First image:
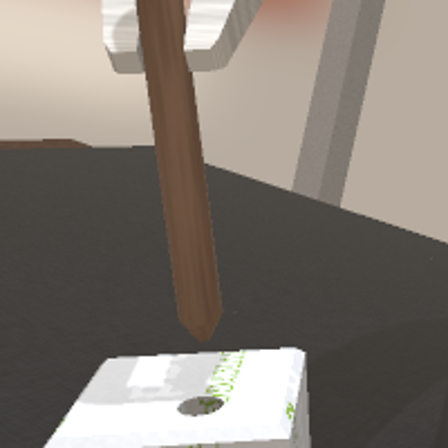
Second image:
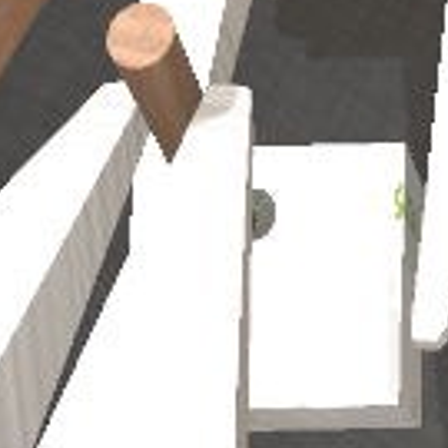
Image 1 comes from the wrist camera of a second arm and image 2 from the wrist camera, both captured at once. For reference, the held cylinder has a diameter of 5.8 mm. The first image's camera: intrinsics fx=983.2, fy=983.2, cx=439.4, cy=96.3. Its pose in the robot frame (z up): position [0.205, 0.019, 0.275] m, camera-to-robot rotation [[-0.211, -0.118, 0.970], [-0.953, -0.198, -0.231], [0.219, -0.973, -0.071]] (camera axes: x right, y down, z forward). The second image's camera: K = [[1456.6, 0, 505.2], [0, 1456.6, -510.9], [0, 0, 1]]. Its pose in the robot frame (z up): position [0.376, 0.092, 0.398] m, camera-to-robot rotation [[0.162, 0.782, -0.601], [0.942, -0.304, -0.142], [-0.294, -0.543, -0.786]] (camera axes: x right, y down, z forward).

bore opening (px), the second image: (252, 214)
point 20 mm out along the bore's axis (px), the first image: (191, 259)
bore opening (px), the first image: (200, 405)
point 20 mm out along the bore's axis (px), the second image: (219, 177)
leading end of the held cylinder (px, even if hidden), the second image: (234, 234)
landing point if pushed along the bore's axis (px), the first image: (207, 394)
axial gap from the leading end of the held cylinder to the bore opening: 7.9 mm
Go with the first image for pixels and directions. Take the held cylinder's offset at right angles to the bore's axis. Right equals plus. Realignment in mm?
-1.0 mm
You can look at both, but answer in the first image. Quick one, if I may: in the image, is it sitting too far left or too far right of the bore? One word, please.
right
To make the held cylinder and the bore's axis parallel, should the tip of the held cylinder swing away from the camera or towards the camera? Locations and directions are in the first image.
towards
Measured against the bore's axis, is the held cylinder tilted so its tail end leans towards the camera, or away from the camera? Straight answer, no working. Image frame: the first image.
towards
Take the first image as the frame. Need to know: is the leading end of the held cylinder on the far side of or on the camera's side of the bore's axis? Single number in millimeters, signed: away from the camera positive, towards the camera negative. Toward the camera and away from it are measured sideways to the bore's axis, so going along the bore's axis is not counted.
3.4
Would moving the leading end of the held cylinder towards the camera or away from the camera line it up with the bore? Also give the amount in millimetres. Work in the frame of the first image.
towards, 3.4 mm
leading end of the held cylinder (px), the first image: (203, 338)
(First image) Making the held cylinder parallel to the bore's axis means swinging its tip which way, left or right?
left
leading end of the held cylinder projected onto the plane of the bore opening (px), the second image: (247, 246)
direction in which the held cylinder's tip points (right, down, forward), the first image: [0.07, 0.97, 0.22]
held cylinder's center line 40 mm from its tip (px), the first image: (165, 46)
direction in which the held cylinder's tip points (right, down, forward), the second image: [0.00, 0.67, 0.74]
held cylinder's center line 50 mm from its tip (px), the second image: (157, 70)
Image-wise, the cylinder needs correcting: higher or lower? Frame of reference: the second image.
Higher
